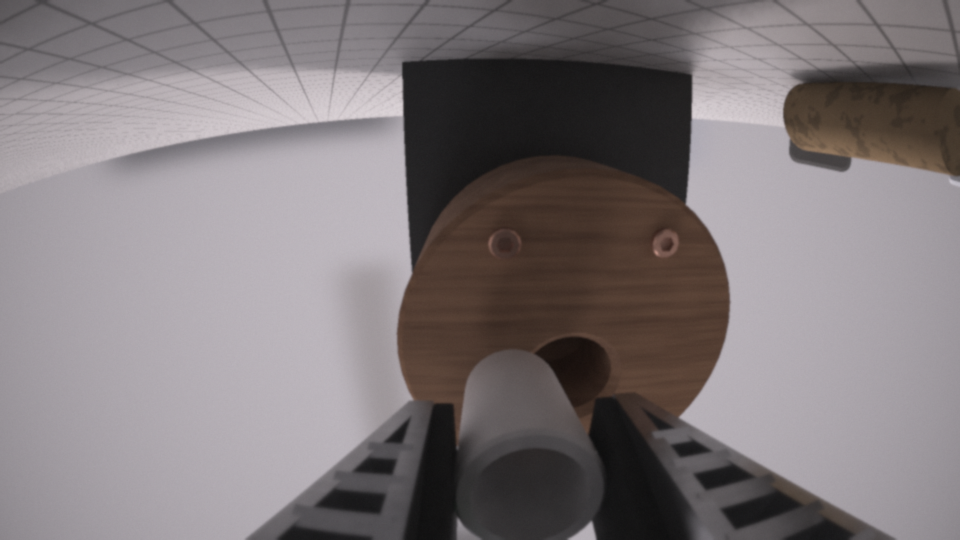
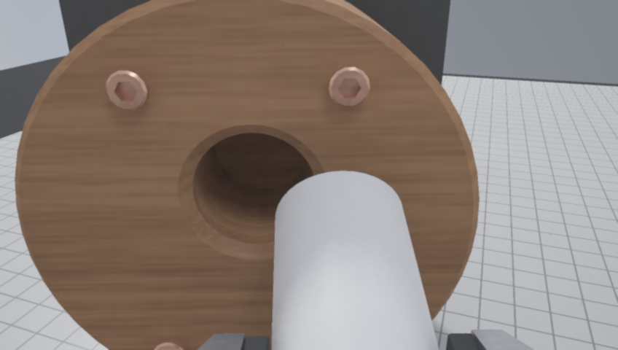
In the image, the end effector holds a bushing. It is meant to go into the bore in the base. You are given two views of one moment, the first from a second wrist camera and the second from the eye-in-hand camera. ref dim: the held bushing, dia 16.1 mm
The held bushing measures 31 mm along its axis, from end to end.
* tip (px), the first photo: (511, 394)
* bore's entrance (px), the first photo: (569, 380)
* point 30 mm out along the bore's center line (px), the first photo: (611, 509)
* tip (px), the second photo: (338, 219)
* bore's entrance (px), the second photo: (253, 196)
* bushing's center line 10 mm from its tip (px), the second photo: (346, 284)
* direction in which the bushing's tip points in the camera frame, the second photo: [-0.02, -0.65, 0.76]
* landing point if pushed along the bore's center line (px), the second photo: (336, 202)
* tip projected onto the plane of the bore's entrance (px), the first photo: (510, 378)

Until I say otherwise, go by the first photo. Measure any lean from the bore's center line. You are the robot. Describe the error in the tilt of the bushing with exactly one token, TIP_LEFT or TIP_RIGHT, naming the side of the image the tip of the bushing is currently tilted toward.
TIP_LEFT

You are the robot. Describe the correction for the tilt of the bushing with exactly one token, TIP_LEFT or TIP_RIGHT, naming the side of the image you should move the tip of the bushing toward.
TIP_RIGHT

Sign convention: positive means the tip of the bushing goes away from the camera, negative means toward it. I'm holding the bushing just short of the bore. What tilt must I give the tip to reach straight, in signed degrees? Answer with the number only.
-16.4

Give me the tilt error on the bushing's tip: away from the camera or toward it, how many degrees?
Away from the camera, 16.4°

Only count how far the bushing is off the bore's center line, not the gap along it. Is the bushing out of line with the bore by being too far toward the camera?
Yes

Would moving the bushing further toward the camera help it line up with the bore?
No
